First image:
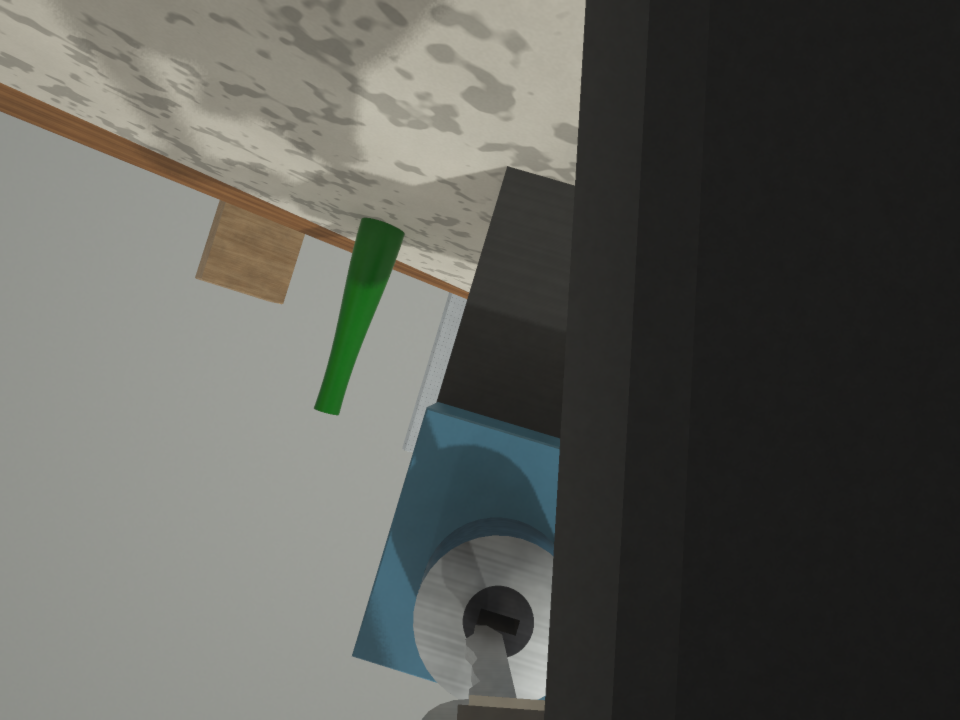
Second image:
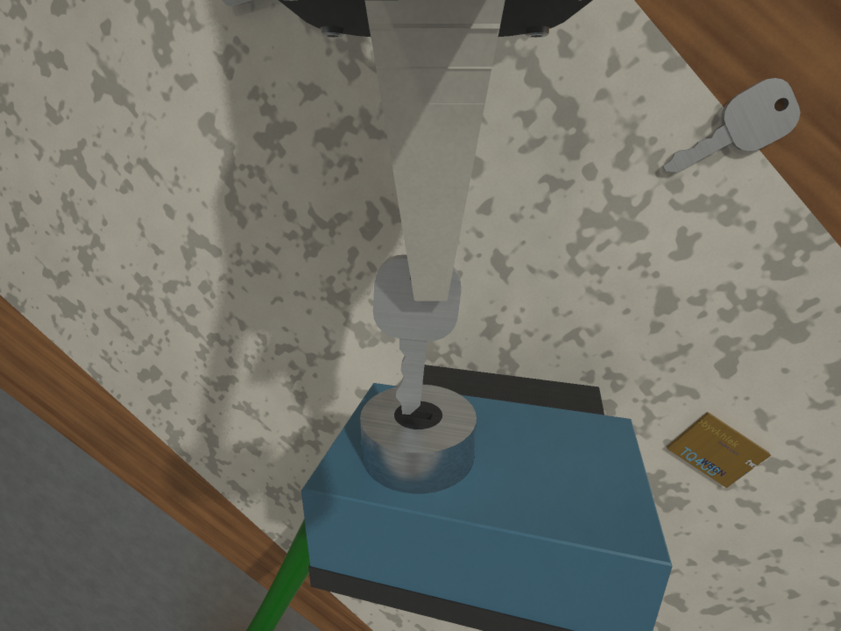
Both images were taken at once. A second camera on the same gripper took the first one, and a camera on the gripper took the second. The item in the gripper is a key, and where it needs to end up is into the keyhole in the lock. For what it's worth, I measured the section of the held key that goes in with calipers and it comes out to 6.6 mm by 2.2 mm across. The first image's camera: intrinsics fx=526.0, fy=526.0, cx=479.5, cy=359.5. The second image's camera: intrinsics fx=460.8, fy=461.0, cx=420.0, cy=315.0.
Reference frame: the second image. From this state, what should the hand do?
Tilt the key's back end 4.9° left, pivoting on its tip. Roll it 12.9° clockwise, as seen from its back end. Shift the key 3.1 mm right and 1.0 mm away from the camera. Then push it straight in.

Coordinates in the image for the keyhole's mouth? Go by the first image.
(498, 621)

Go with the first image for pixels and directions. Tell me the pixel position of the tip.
(480, 631)

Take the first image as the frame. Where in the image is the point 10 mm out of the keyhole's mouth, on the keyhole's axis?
(499, 651)

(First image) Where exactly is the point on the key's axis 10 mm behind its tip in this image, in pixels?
(485, 663)

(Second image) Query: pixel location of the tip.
(406, 411)

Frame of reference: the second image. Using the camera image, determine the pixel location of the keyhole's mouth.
(418, 414)

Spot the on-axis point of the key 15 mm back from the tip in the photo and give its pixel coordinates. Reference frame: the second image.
(411, 360)

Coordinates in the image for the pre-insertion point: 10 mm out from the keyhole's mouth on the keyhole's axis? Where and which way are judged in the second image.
(418, 381)

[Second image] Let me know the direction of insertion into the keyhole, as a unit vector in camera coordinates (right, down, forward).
[0.00, 0.92, 0.39]

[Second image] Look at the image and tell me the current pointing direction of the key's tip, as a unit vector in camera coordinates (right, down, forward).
[-0.09, 0.91, 0.40]

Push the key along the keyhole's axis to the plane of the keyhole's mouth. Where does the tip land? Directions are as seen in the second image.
(406, 417)

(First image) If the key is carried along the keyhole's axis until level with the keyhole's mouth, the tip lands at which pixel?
(480, 627)
